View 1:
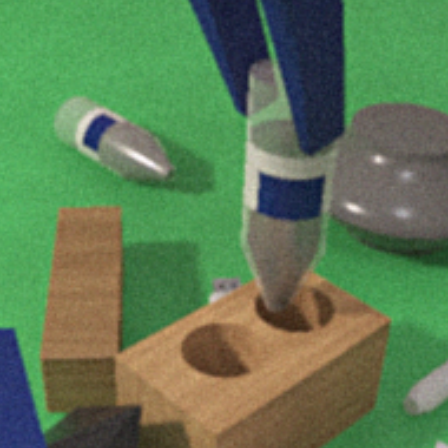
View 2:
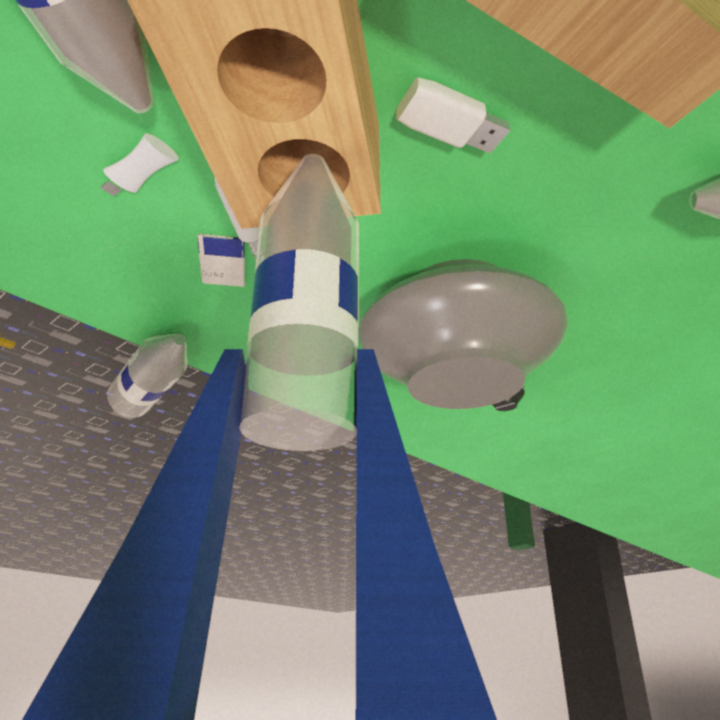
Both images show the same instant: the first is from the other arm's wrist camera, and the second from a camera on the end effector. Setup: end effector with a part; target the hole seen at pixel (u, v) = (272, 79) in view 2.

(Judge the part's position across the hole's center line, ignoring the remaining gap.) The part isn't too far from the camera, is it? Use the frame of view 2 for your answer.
Yes, it is.

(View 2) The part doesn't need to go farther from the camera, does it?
No, it doesn't.

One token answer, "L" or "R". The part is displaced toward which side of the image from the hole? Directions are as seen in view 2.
R
